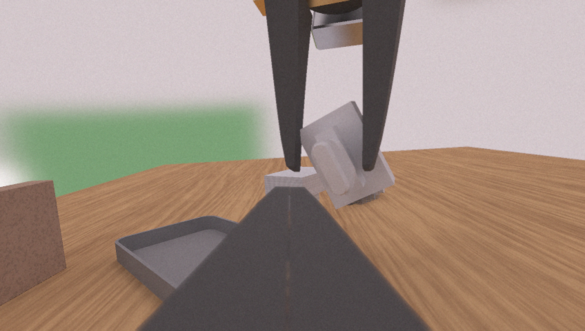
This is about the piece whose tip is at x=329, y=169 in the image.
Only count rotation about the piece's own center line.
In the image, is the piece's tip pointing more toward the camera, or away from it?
toward

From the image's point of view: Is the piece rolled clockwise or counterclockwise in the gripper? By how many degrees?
25° counterclockwise
